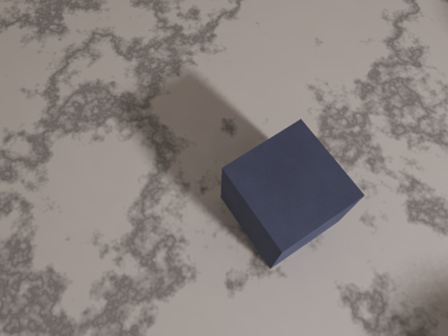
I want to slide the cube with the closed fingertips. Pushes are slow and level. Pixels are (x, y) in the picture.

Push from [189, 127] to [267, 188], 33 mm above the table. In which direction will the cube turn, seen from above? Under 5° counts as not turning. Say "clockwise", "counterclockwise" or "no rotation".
counterclockwise
